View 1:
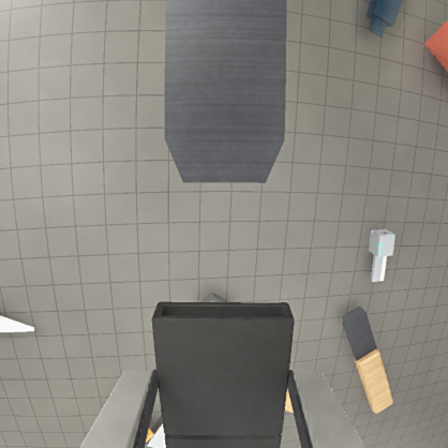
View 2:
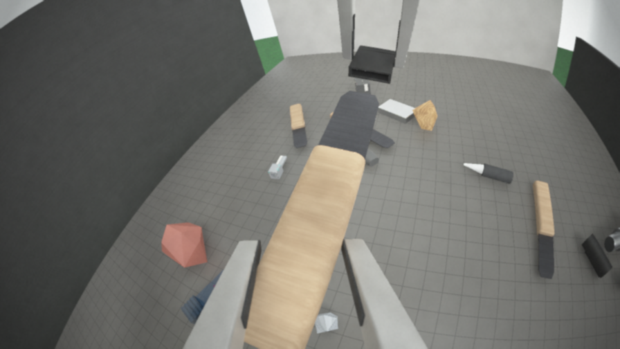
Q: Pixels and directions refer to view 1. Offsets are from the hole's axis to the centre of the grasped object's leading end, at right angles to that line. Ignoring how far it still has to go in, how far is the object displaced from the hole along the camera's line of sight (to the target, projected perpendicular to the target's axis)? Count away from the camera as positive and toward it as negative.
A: -1.5 mm

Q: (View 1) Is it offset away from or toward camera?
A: Toward

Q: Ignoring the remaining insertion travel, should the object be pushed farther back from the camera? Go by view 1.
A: Yes.
